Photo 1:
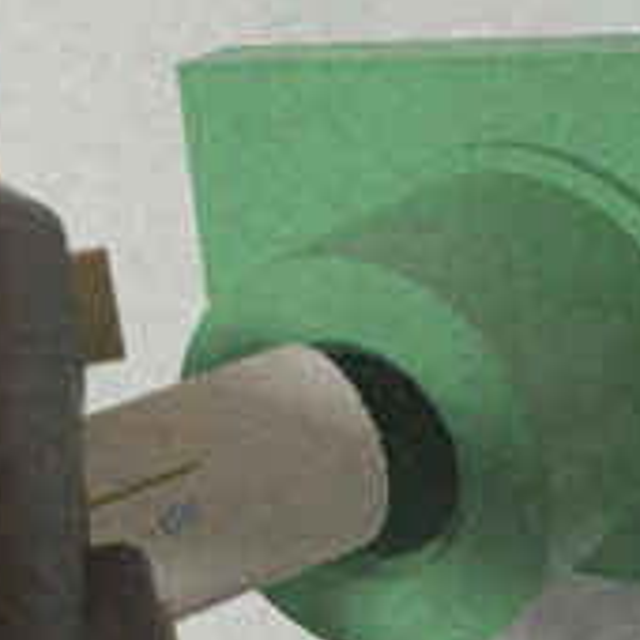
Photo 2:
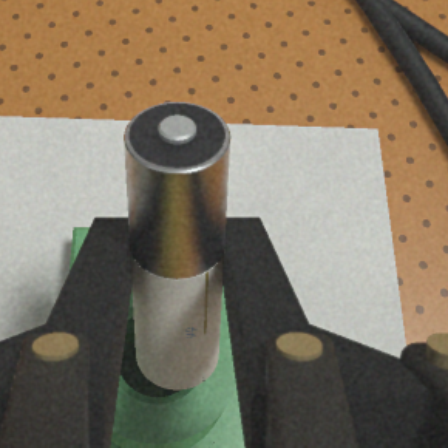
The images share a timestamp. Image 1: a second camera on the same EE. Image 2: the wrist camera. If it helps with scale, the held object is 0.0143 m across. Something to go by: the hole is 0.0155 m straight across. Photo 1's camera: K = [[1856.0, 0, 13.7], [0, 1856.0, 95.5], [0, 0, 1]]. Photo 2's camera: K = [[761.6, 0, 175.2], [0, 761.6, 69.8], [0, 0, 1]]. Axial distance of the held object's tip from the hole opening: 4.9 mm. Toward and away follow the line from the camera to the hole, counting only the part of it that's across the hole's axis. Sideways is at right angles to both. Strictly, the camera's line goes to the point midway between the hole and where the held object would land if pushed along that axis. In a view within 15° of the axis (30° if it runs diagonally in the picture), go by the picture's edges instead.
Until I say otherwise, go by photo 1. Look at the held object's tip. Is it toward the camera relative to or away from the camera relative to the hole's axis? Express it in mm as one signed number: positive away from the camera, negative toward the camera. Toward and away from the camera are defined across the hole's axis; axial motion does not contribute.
-3.0
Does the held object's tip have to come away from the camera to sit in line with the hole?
Yes
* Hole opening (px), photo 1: [351, 461]
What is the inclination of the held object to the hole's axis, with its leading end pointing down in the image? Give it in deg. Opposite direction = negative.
10.3
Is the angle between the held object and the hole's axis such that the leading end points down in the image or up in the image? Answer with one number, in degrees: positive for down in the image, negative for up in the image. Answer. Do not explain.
10.3
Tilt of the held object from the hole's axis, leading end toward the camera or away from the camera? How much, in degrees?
20.0° toward
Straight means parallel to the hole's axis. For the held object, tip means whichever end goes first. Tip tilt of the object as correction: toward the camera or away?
As correction, the tip should be tilted 20.0° away from the camera.
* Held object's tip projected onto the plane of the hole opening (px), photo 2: [176, 358]
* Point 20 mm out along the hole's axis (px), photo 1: [188, 571]
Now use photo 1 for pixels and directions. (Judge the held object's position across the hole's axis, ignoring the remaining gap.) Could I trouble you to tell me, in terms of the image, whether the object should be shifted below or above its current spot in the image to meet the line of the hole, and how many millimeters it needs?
Below, 2.0 mm
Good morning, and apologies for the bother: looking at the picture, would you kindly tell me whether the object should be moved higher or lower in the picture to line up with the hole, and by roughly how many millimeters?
Lower, by 2.0 mm
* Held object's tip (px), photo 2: [177, 352]
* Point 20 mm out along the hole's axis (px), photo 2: [159, 323]
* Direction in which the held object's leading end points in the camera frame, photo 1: [0.88, -0.23, 0.42]
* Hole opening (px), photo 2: [158, 349]
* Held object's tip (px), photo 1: [325, 442]
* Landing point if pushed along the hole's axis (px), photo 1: [362, 418]
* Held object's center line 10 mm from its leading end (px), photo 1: [203, 489]
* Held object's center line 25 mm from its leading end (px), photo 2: [177, 257]
